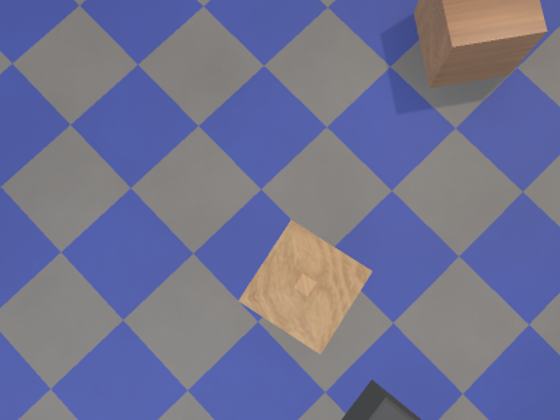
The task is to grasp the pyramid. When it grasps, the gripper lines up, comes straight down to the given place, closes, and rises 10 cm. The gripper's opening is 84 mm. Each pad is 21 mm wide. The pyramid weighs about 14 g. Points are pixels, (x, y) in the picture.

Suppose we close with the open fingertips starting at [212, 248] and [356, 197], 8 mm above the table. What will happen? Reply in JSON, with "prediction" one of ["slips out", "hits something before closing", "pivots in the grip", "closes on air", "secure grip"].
{"prediction": "closes on air"}
